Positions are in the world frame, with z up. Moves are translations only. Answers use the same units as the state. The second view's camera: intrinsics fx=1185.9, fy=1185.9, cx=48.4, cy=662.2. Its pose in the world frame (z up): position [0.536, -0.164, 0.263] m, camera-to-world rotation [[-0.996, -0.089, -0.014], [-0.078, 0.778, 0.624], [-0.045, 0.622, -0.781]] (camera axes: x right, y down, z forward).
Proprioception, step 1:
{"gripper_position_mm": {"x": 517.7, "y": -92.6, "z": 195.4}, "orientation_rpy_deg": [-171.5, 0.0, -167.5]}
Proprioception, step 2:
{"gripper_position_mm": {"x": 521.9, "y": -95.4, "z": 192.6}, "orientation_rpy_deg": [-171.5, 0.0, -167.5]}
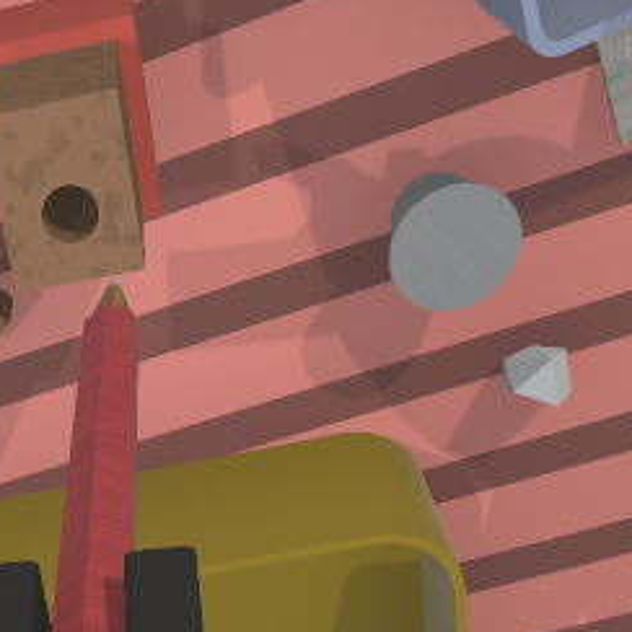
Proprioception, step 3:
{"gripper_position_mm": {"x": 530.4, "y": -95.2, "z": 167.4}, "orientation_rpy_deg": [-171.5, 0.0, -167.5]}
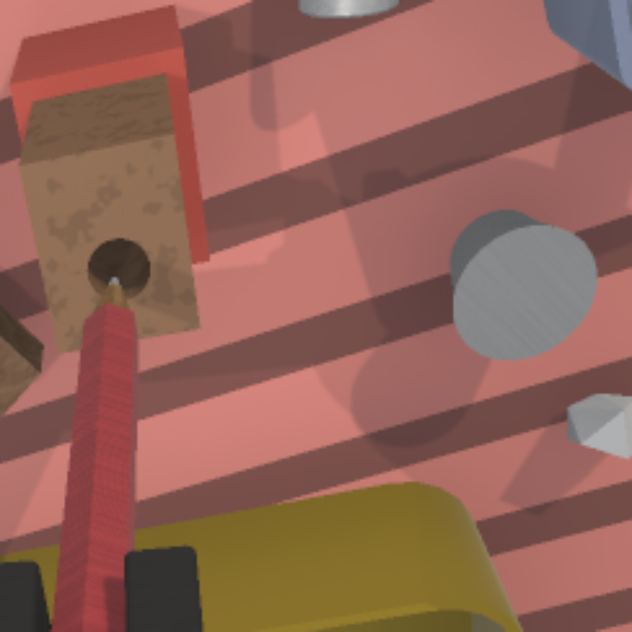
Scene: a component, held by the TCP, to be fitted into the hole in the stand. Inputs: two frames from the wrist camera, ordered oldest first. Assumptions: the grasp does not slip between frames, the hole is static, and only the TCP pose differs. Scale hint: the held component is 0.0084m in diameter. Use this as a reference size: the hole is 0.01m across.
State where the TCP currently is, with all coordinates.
{"x": 530.4, "y": -95.2, "z": 167.4}

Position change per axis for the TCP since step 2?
{"x": 8.5, "y": 0.2, "z": -25.2}

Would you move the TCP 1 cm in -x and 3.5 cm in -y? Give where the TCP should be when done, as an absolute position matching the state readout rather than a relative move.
{"x": 520.4, "y": -130.2, "z": 167.4}

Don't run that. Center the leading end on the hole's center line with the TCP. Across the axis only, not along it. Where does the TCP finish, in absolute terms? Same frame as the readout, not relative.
{"x": 529.7, "y": -95.5, "z": 167.4}
